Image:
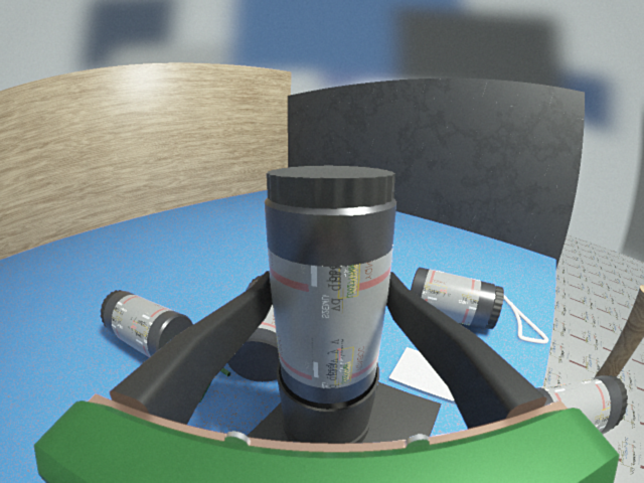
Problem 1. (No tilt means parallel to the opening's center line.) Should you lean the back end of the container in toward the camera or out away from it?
toward
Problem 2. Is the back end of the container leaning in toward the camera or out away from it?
away
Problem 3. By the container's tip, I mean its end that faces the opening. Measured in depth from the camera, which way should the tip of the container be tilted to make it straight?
Away from the camera
